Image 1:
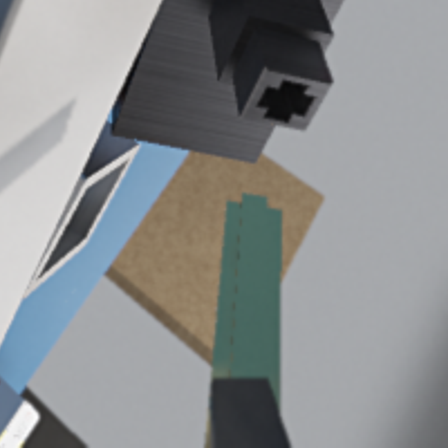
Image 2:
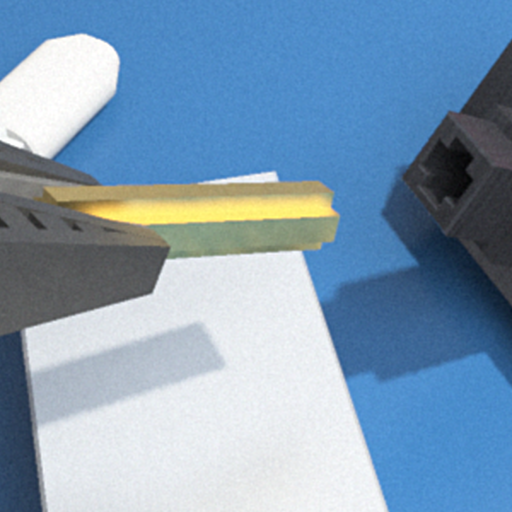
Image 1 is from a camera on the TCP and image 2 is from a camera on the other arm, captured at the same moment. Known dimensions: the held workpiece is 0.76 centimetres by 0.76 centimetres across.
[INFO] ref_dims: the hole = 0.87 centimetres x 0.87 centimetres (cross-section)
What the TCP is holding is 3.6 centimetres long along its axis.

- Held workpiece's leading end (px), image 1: [252, 213]
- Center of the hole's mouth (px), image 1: [286, 101]
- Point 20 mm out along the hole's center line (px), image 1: [314, 208]
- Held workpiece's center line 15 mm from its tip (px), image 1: [247, 317]
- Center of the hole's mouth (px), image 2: [445, 172]
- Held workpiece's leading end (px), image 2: [319, 215]
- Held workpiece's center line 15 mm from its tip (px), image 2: [214, 219]
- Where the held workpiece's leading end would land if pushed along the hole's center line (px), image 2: [426, 233]
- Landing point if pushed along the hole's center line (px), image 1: [234, 107]
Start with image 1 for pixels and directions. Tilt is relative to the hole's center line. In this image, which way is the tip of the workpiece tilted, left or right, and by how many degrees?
Right, 10 degrees
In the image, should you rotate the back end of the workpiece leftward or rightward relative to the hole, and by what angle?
Rightward, 10°
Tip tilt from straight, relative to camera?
5° away from the camera.
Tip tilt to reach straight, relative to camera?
5° toward the camera.
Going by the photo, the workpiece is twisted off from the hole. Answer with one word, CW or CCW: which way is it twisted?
CCW
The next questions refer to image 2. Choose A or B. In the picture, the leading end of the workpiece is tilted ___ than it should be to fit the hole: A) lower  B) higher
B
